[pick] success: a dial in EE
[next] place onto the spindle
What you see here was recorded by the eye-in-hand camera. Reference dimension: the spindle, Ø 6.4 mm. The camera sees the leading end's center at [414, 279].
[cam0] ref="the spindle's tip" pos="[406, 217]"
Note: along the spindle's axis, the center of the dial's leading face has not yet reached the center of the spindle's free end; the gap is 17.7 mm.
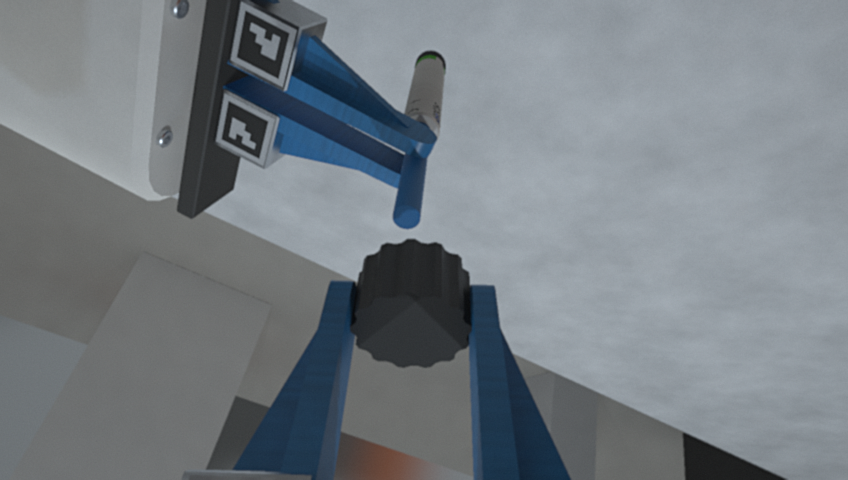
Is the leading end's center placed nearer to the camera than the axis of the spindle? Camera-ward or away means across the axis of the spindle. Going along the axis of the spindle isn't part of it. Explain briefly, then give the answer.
Leading end at [414, 279], spindle at [406, 217]
Gap along the axis ≈ 17.7 mm
Pushed straight on, it lands at [420, 230]
Its miss has a component of 11.1 px further from the camera
Scale that way ≈ 3.63 px/mm
Offset = 11.1 / 3.63 = 3.1 mm
So: No
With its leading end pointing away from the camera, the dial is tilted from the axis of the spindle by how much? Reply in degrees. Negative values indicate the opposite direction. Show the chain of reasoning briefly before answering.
Leading end at [414, 279]
10 mm back along its center line: [412, 317]
If it were straight, that would be at [410, 313]
The difference has a component of 4.6 px further from the camera
At about 3.86 px/mm, that's 4.6 / 3.86 = 1.2 mm
Its back end leans asin(1.2 / 10) = 7° that way, so its leading end points nearer to the camera
So: -7
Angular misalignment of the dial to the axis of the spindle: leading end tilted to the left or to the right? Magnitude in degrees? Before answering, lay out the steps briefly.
Leading end at [414, 279]
10 mm back along its center line: [412, 317]
If it were straight, that would be at [410, 313]
The difference has a component of 2.3 px to the right
At about 5.28 px/mm, that's 2.3 / 5.28 = 0.4 mm
Its back end leans asin(0.4 / 10) = 2° that way, so its leading end points to the left
So: 2 degrees left
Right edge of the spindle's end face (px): [420, 219]
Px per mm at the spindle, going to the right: 4.4
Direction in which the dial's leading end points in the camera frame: [0.03, -0.68, 0.73]
